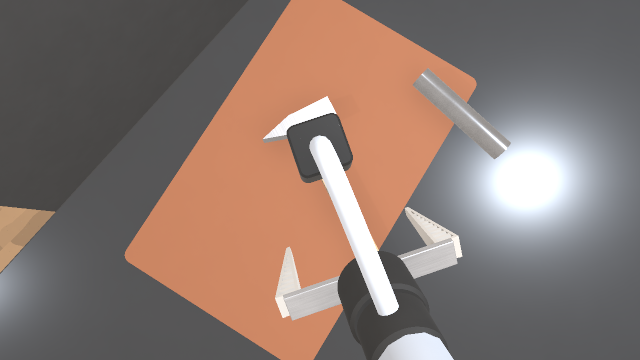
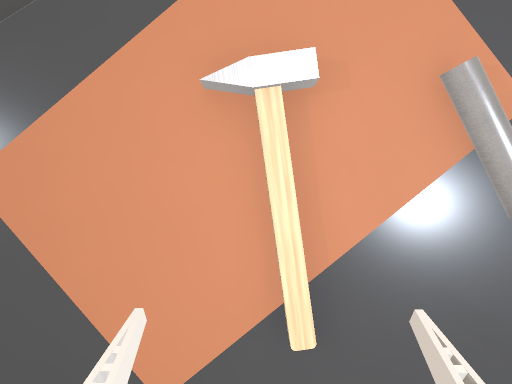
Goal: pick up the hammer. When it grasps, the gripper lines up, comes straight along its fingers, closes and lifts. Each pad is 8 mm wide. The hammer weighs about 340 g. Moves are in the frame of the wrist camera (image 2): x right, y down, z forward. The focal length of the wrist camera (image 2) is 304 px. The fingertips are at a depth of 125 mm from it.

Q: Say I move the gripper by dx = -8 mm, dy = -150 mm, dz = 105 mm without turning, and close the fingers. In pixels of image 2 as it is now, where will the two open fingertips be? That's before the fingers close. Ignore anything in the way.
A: (184, 60) and (329, 61)

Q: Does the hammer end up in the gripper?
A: No.
